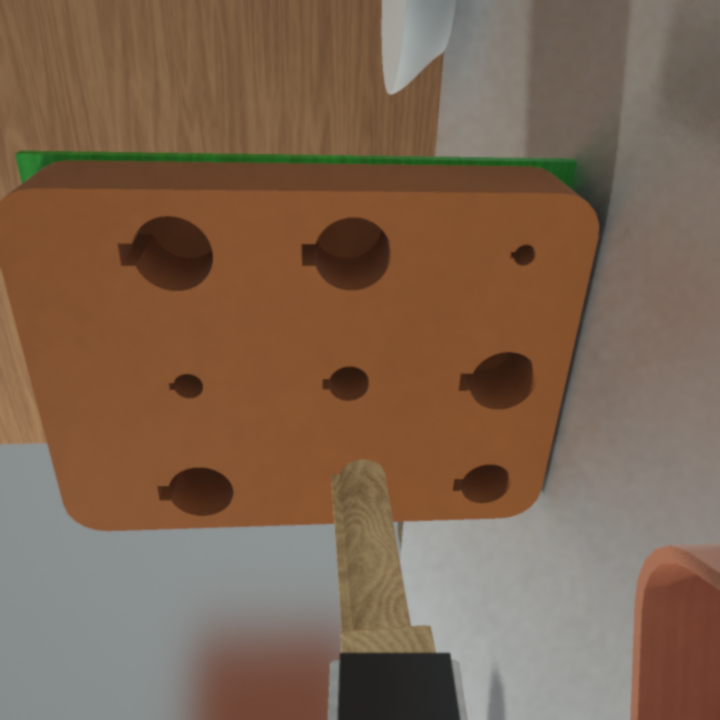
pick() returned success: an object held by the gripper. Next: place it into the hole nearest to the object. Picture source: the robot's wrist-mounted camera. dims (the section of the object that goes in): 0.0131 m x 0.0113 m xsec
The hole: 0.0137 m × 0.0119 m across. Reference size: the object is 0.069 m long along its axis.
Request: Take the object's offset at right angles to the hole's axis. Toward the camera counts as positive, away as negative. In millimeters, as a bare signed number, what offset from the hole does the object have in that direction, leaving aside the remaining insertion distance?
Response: -3.1
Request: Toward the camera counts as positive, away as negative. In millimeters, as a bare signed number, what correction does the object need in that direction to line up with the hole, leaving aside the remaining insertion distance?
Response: 3.1
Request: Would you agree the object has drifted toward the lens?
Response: No
